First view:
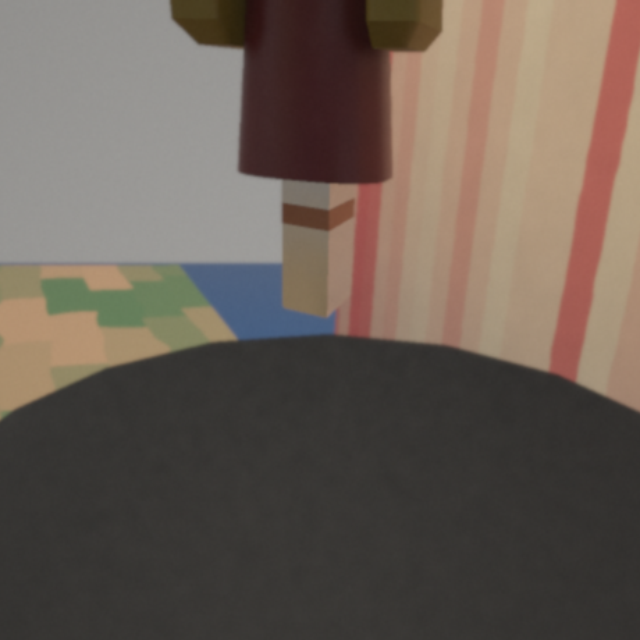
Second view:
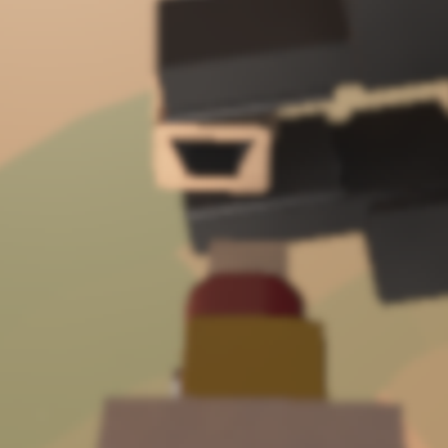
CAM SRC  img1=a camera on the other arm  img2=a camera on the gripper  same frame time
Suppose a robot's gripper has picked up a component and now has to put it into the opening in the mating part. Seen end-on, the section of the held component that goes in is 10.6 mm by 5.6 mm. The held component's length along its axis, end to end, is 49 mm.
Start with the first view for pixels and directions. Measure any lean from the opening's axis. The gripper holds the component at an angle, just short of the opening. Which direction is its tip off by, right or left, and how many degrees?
Left, 2 degrees
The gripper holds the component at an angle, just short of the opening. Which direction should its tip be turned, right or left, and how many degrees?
Right, 2 degrees
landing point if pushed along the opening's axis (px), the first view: [319, 415]
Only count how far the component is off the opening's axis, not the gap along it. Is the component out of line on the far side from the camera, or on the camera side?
On the camera side, 4 mm.
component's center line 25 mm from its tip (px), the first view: [319, 58]
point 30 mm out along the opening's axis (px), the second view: [196, 292]
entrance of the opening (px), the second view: [211, 158]
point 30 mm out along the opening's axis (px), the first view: [387, 148]
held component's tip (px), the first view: [315, 303]
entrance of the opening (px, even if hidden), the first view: [385, 401]
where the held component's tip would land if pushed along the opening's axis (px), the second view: [253, 200]
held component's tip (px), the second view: [249, 257]
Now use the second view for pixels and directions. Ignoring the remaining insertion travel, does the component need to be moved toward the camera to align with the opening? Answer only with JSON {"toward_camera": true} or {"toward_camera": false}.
{"toward_camera": true}
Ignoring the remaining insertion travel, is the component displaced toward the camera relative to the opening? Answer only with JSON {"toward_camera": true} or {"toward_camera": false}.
{"toward_camera": false}
